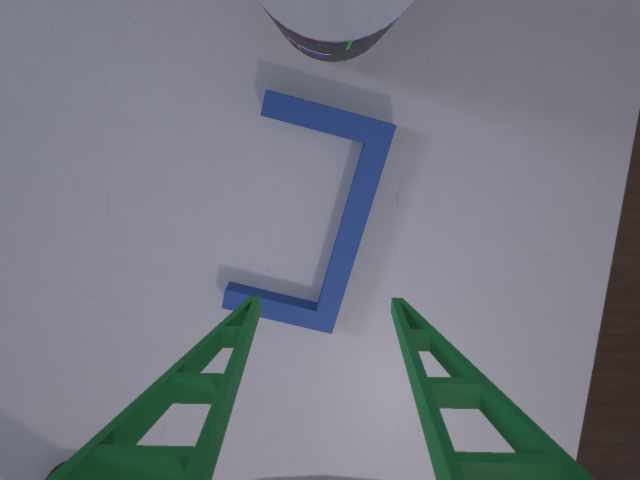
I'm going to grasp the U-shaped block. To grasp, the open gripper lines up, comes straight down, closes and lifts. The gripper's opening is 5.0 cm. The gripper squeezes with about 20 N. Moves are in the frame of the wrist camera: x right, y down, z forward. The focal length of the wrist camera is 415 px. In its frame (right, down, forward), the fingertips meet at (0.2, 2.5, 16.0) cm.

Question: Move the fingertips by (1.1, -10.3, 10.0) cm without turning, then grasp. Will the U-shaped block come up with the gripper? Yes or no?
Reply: No

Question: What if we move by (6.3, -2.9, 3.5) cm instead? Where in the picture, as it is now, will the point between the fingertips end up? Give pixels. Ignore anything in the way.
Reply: (458, 231)

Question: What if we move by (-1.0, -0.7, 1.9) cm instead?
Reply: (303, 281)

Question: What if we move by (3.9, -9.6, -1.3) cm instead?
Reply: (436, 38)

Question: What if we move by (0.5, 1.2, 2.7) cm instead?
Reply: (335, 321)
